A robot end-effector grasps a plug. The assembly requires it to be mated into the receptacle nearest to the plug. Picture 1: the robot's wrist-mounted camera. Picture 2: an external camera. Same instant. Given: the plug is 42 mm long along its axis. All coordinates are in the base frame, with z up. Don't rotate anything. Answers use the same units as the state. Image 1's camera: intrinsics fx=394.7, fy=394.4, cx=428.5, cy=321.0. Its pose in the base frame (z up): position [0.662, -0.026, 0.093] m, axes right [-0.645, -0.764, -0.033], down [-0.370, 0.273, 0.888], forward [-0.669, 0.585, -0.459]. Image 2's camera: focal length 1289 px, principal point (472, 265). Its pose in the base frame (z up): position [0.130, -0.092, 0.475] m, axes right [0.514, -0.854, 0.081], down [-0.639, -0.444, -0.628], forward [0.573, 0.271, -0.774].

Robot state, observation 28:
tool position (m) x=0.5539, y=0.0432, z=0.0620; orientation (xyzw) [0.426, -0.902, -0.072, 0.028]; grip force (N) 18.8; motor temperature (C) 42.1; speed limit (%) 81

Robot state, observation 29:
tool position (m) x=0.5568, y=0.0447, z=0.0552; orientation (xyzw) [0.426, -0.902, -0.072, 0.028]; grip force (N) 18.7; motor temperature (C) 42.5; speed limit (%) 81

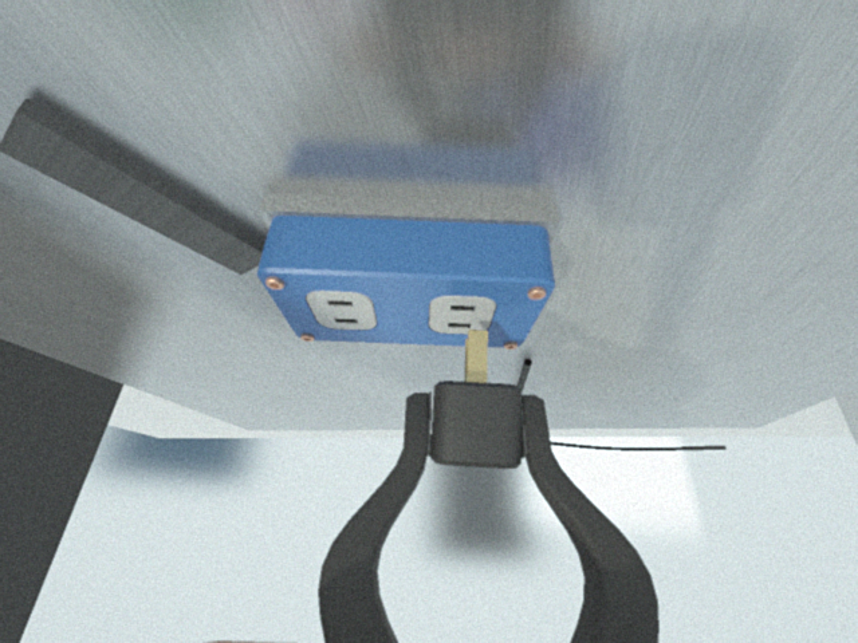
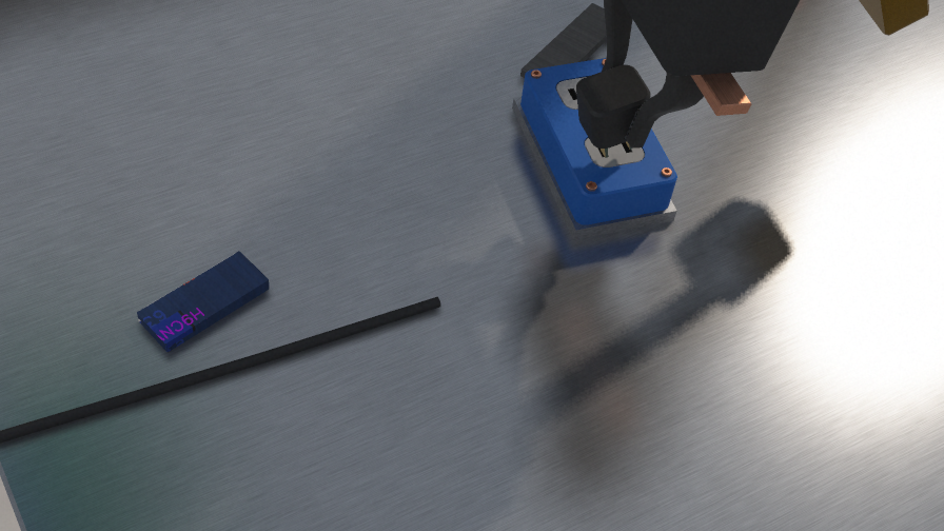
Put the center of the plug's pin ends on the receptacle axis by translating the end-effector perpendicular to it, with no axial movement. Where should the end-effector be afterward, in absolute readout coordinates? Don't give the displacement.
x=0.5619, y=0.0474, z=0.0552
